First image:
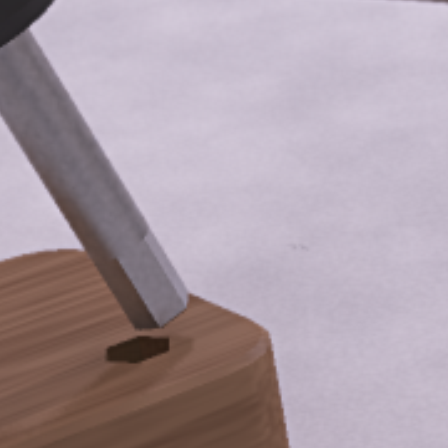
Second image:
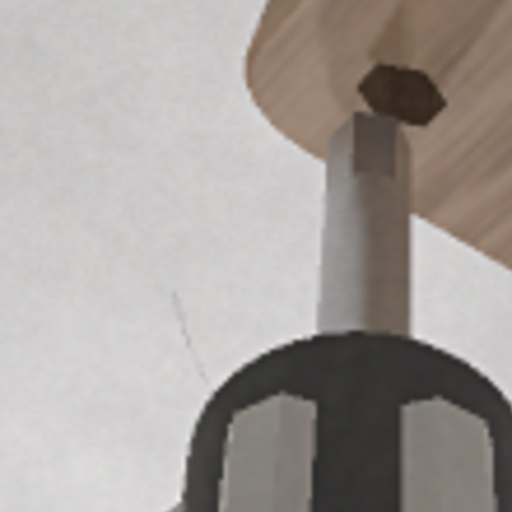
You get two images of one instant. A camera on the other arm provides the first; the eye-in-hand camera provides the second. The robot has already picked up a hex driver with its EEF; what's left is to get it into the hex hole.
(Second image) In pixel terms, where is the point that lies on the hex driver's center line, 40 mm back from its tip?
(360,459)

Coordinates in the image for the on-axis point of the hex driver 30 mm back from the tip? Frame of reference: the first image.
(25,90)

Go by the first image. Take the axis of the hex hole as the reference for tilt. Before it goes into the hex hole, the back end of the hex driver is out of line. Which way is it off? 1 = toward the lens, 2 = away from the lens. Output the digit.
1

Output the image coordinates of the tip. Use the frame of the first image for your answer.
(163,313)

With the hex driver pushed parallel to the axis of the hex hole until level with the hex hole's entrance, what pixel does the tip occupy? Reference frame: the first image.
(168,338)

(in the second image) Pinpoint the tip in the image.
(370,142)

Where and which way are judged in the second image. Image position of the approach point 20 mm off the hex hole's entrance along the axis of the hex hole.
(343,278)

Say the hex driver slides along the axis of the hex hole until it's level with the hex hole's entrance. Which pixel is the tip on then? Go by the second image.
(378,117)

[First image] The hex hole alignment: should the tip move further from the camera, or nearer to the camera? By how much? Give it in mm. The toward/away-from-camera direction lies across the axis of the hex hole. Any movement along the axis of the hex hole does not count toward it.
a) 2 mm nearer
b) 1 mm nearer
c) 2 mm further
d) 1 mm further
a

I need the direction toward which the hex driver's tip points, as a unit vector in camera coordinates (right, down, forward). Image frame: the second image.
[0.02, -0.42, 0.91]

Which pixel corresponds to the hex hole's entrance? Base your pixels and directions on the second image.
(401,95)

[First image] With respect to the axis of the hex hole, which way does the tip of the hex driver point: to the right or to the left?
right

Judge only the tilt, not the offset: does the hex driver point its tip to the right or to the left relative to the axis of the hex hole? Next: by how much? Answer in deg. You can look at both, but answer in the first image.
right, 19.2°

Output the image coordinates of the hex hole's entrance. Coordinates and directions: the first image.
(137,349)
